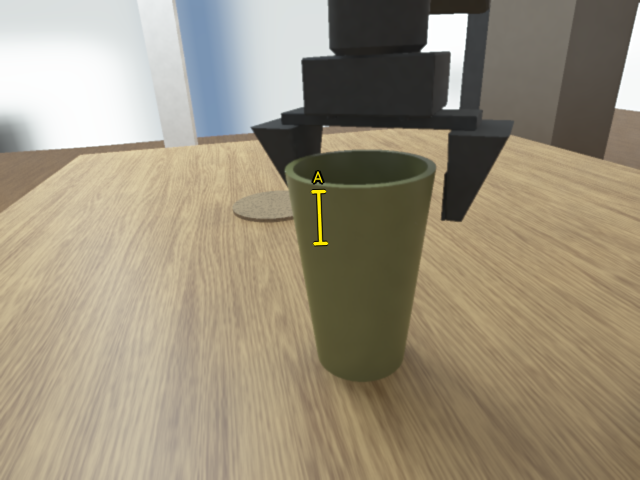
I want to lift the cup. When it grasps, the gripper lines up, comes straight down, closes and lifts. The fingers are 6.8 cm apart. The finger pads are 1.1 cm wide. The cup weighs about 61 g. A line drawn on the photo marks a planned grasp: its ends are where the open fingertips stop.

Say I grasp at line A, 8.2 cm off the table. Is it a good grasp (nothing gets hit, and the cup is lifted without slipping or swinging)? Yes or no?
Yes

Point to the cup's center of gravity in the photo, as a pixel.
[360, 270]
